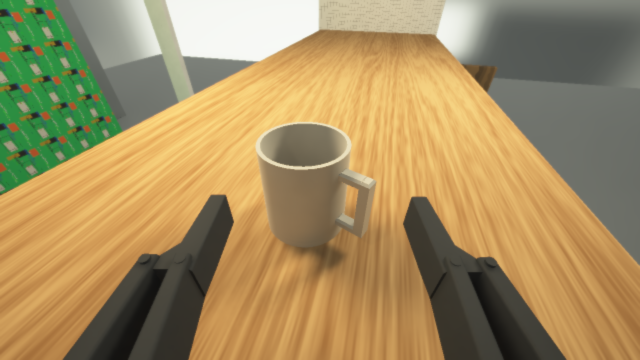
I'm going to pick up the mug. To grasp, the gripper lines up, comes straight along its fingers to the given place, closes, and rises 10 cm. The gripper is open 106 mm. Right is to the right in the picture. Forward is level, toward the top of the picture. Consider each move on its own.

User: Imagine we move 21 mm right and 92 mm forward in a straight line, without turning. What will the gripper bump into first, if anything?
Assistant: The mug

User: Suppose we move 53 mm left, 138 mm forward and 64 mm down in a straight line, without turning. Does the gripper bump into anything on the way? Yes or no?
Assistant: Yes

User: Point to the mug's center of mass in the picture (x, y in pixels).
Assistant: (310, 191)

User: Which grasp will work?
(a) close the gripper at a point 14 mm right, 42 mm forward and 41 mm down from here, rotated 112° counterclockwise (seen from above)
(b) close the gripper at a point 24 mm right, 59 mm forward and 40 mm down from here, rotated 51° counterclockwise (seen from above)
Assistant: (b)

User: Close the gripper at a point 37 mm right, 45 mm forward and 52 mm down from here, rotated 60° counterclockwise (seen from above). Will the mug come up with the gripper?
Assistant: Yes.

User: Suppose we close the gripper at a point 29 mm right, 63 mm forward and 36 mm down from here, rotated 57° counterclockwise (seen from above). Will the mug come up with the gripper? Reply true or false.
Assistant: true

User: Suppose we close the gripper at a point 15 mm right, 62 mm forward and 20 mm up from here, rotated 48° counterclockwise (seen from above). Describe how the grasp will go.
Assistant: The fingers miss it, and close on air.

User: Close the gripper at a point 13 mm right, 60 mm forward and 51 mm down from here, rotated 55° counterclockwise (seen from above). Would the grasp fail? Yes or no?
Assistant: No
